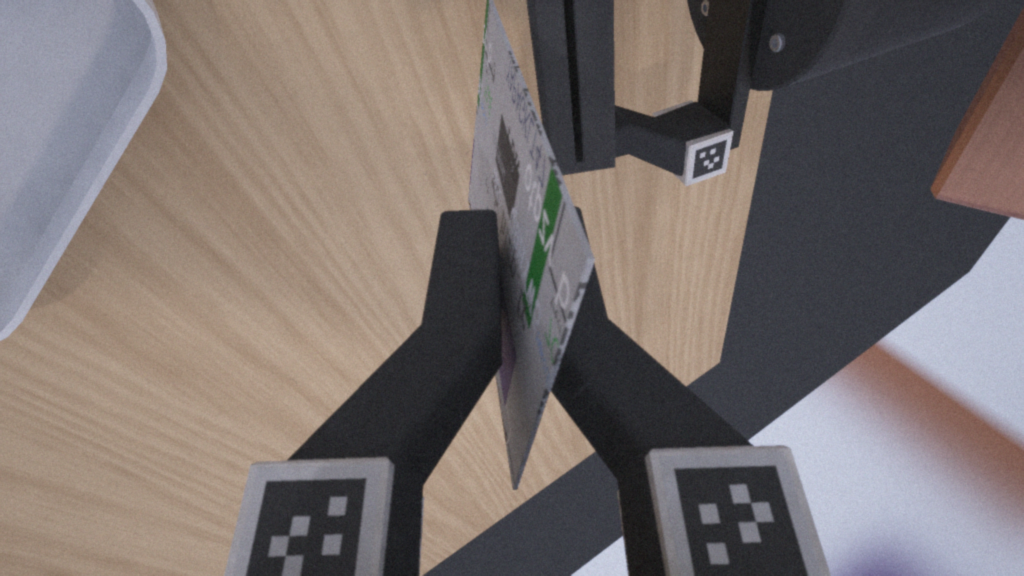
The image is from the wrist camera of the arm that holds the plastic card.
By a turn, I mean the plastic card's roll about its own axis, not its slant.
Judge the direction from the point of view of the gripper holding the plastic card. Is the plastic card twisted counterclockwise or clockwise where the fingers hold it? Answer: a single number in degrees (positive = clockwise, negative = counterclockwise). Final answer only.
9.4

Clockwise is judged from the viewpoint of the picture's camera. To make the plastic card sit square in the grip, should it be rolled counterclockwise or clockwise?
counterclockwise

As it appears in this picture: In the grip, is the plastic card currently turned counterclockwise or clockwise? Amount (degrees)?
clockwise, 9.4°
